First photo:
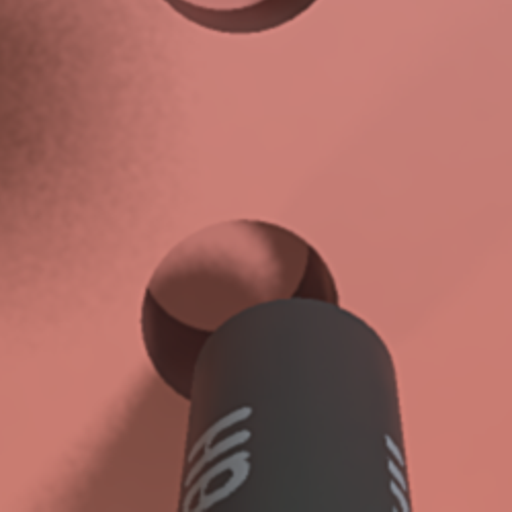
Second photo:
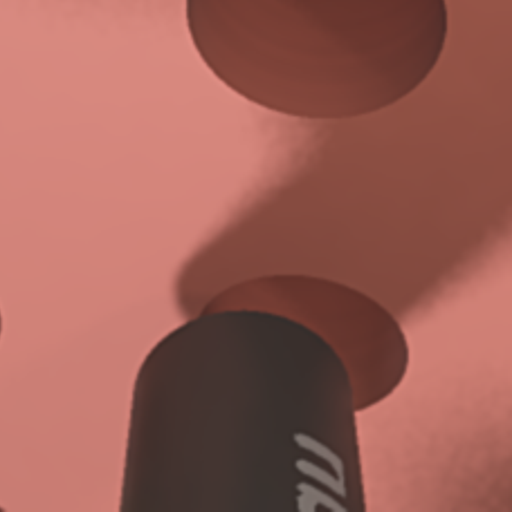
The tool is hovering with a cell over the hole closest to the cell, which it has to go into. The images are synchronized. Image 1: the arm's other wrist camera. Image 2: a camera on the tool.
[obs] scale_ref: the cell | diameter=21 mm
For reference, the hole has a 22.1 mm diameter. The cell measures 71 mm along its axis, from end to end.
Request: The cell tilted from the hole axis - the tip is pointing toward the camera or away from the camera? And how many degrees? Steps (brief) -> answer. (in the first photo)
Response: If it were straight, the cell would be seen about 24° from end-on
It's seen about 37° from end-on
Its rear end leans 37 - 24 = 13° away from the camera, so its tip points toward the camera
So: toward, 13 deg

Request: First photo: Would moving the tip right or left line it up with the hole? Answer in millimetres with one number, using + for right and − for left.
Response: -3.5

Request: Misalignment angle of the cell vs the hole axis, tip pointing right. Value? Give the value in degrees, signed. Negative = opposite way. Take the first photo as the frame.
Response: 11

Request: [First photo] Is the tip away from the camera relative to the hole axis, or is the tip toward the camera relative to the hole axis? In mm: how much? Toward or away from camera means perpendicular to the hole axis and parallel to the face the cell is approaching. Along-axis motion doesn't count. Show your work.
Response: The first photo: tip at (294, 382), hole at (241, 316)
The second photo: tip at (242, 400), hole at (300, 349)
Let g be the gap along the axis, d the offset away from the first photo's camera, and s the offset to the right in the first photo
s ≈ 3.5 mm
In the first photo it looks 7.8 mm out along the axis: 0.35 g + 0.94 d - 0.03 s = 7.8
In the second photo it looks 5.4 mm out along the axis: 0.77 g - 0.6 d + 0.2 s = 5.4
Solving: g = 9.8 mm, d = 4.8 mm
So: away, 4.8 mm

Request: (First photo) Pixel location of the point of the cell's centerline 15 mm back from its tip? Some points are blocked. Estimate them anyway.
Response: (294, 484)

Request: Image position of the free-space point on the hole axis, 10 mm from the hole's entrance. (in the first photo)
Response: (249, 350)

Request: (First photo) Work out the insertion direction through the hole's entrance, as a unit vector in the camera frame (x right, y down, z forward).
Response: [-0.13, -0.11, 0.99]

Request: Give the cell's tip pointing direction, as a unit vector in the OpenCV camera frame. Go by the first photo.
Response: [0.00, -0.36, 0.93]

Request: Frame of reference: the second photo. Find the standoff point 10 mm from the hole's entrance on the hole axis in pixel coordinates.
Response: (290, 431)

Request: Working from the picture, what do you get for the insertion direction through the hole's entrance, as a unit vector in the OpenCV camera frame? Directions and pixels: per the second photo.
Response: [0.13, -0.57, 0.81]

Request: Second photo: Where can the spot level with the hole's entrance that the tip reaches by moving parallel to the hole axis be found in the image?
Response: (255, 320)

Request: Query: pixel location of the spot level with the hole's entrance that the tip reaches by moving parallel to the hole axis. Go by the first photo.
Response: (283, 347)

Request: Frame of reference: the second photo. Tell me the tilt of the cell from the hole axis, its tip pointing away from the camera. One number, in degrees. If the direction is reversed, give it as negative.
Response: 15

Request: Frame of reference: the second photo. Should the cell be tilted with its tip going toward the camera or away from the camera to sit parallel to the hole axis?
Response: toward

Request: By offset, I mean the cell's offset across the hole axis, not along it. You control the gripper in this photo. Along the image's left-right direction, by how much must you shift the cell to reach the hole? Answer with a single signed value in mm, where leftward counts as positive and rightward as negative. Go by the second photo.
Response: -4.9 mm

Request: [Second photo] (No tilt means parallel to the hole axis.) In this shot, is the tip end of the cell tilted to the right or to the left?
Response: It's tilted to the left.
